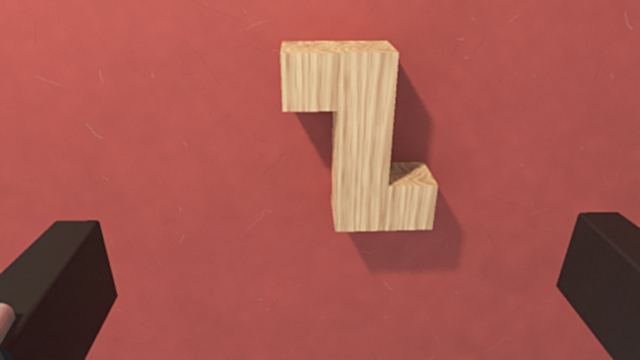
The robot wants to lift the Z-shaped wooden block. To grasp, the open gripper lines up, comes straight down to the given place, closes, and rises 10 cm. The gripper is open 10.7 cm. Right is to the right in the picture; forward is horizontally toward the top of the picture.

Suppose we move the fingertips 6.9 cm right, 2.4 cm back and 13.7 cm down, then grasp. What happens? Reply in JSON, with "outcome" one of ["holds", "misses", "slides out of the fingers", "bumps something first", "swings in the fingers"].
{"outcome": "bumps something first"}
